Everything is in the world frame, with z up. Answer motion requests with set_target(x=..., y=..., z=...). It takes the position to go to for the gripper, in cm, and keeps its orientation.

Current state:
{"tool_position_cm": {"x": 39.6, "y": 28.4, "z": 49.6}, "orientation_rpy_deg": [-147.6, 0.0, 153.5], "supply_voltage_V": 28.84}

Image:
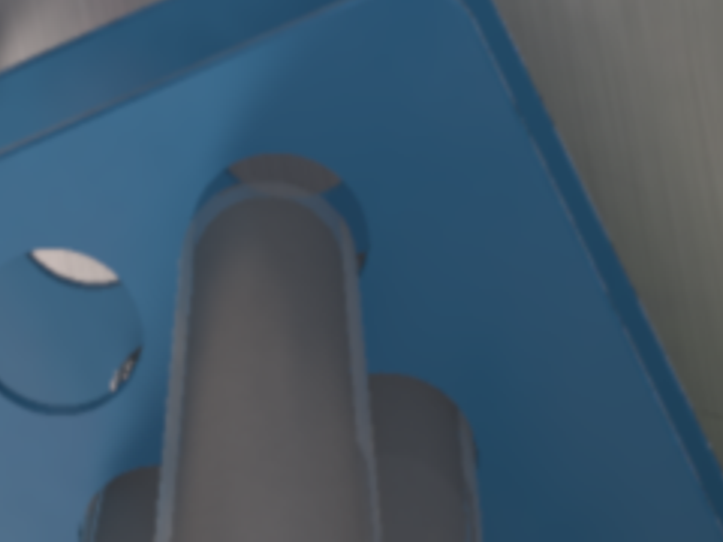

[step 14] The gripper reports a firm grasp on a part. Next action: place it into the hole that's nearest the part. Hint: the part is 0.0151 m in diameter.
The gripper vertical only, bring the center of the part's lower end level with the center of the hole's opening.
set_target(x=39.6, y=28.4, z=49.4)
